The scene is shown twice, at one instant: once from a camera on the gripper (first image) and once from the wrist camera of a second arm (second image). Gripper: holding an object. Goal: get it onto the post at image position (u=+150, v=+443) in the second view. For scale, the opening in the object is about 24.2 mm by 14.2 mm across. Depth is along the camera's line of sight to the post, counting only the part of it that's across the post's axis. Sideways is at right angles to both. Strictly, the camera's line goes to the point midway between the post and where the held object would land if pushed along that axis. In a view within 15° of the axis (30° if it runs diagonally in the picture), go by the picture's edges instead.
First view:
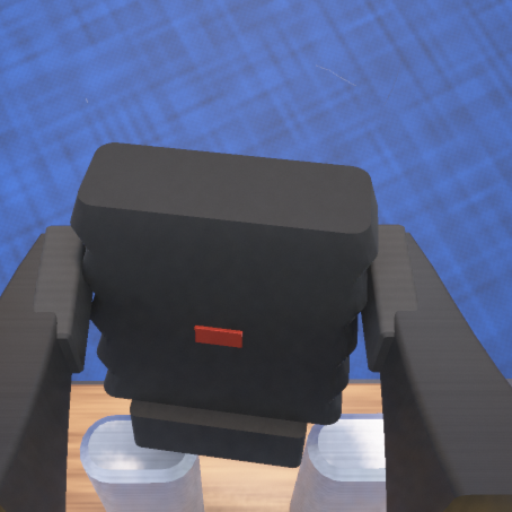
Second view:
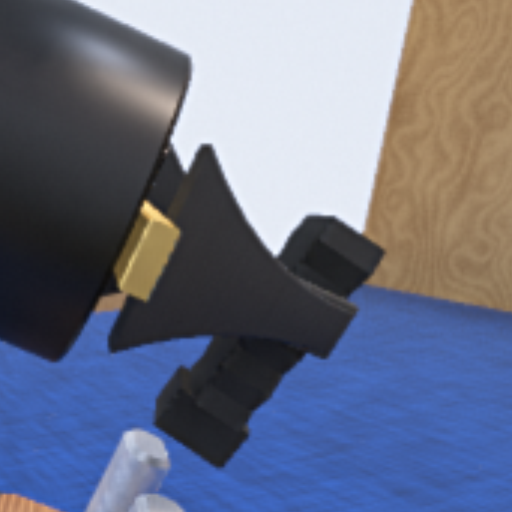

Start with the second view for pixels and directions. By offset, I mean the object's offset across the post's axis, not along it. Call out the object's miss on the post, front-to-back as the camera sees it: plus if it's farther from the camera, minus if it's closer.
-16.1 mm
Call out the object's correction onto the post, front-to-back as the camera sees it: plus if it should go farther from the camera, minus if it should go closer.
+16.1 mm
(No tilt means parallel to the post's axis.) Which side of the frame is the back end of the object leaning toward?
Right
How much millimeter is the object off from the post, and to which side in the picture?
7.2 mm to the right
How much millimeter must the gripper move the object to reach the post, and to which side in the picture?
7.2 mm to the left
